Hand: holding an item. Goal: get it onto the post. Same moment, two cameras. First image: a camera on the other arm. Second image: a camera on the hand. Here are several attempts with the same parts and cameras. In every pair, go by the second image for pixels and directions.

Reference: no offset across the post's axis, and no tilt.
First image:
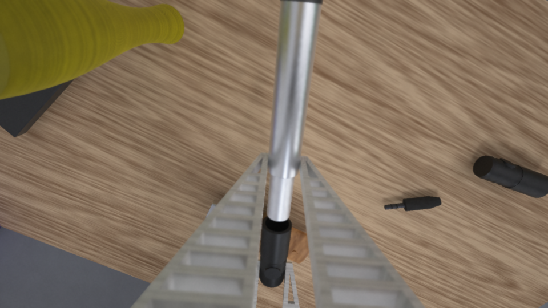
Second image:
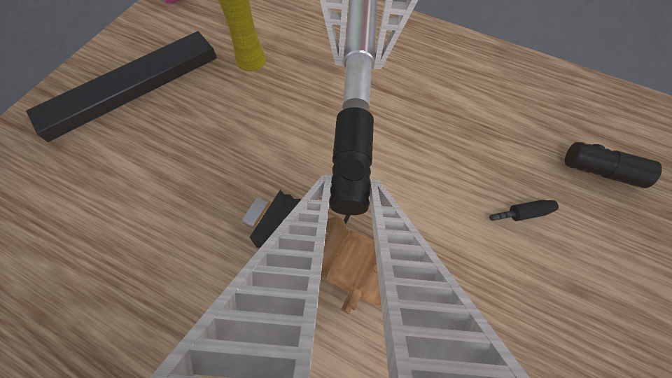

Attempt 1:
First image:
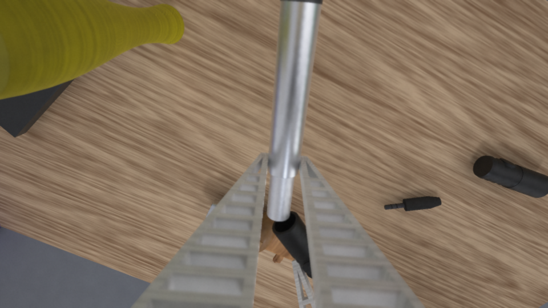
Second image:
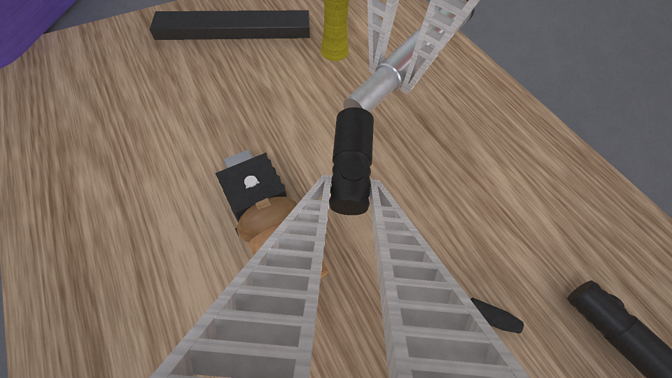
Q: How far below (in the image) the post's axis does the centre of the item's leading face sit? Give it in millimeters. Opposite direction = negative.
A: 3
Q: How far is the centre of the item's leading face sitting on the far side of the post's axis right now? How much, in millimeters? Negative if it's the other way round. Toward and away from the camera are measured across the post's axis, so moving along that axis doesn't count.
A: -3
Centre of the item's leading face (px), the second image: (355, 119)
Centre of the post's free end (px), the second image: (353, 110)

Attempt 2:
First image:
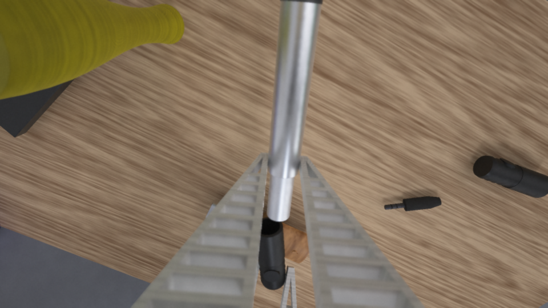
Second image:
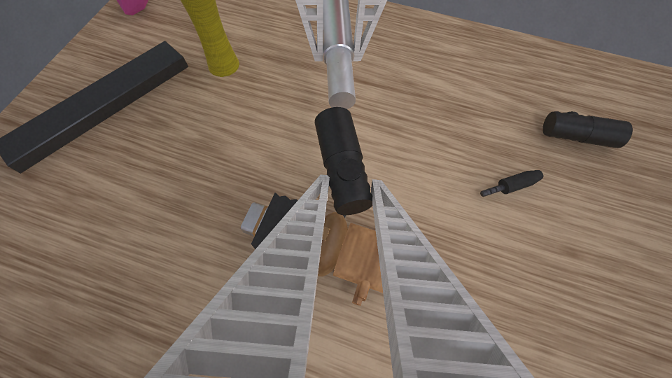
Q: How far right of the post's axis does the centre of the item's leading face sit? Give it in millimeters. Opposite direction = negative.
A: -5
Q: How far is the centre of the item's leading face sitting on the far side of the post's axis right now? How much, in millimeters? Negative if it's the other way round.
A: 0
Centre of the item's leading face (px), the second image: (332, 118)
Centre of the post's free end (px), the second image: (342, 101)
